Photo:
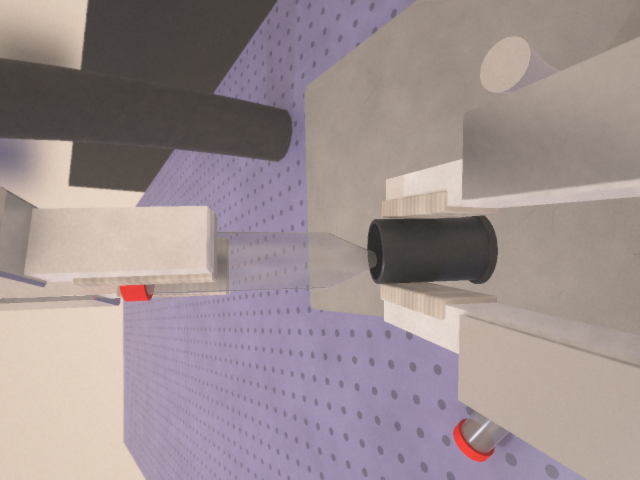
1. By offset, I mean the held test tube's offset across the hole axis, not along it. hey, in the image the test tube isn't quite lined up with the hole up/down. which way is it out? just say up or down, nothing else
down
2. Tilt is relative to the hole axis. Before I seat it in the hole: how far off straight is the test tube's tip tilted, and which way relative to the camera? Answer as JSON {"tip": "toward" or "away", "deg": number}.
{"tip": "away", "deg": 8}
